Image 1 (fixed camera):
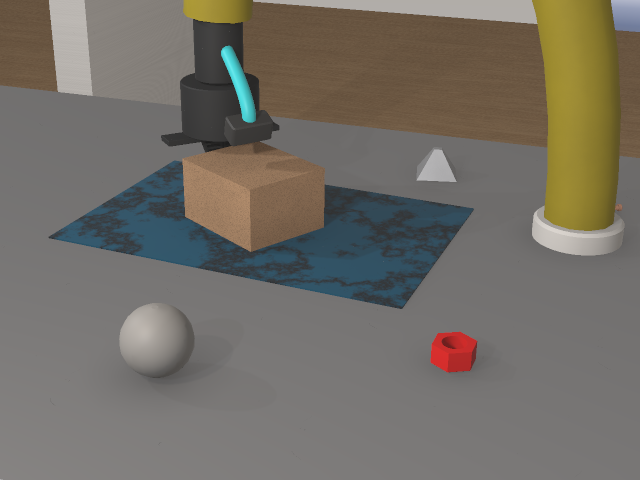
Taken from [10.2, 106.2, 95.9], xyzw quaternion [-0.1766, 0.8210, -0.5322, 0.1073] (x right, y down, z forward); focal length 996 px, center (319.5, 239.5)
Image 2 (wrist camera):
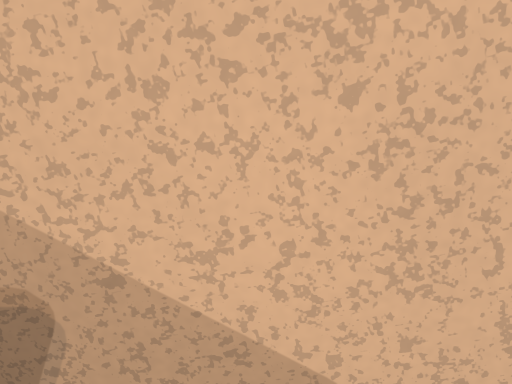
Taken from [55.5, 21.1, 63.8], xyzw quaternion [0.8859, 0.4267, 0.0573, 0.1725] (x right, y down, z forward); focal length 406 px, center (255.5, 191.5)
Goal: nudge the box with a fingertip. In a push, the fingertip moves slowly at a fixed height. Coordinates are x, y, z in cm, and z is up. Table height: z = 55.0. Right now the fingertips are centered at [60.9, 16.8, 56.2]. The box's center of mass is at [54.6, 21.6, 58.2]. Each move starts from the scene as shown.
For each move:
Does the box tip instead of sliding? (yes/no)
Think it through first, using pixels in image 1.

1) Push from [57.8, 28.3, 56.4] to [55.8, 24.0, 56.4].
Center of mass: [253, 192]
Path: [194, 227] to [232, 215]
The push is 1.4 cm up, and the edge of the base is 4.7 cm past the center of mass.
Tipping takes table friction over about 3.4, and most tables have less.
Answer: no

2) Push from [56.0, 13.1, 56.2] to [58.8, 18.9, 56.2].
Center of mass: [253, 192]
Path: [277, 183] to [230, 196]
The push is 1.2 cm up, and the edge of the base is 5.5 cm past the center of mass.
Tipping takes table friction over about 4.6, and most tables have less.
Answer: no

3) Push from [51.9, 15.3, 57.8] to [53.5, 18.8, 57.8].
Center of mass: [253, 192]
Path: [302, 181] to [274, 189]
The push is 2.8 cm up, and the edge of the base is 4.7 cm past the center of mass.
Tipping takes table friction over about 1.7, and most tables have less.
Answer: no

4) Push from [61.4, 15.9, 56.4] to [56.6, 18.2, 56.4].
Center of mass: [253, 192]
Path: [222, 181] to [252, 195]
The push is 1.4 cm up, and the edge of the base is 5.9 cm past the center of mass.
Tipping takes table friction over about 4.2, and most tables have less.
Answer: no

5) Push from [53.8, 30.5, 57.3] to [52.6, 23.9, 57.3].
Center of mass: [253, 192]
Path: [217, 234] to [260, 212]
The push is 2.3 cm up, and the edge of the base is 5.5 cm past the center of mass.
Tipping takes table friction over about 2.4, and most tables have less.
Answer: no
